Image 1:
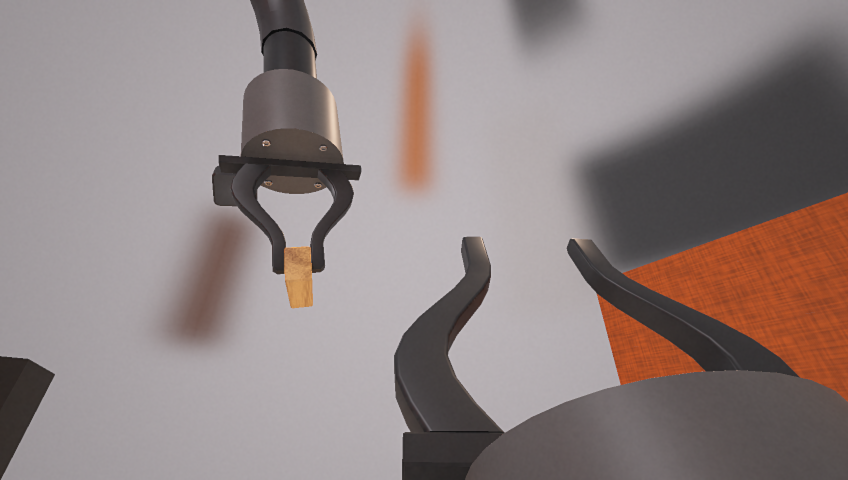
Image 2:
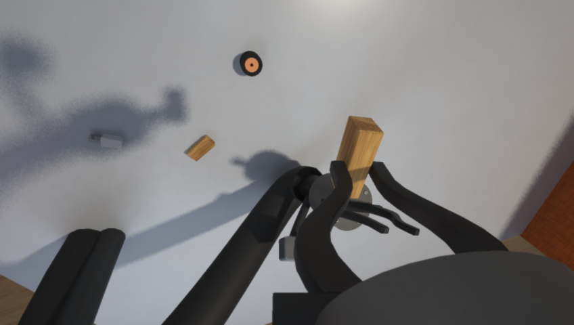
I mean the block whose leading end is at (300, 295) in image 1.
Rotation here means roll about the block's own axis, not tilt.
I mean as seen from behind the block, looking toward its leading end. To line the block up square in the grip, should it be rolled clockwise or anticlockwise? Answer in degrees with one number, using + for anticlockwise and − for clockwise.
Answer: 5
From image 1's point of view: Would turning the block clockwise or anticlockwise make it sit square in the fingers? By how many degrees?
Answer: clockwise, 5°
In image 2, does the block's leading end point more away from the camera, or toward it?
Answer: away
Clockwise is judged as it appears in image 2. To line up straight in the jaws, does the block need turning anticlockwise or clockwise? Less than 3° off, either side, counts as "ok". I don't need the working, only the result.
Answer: anticlockwise
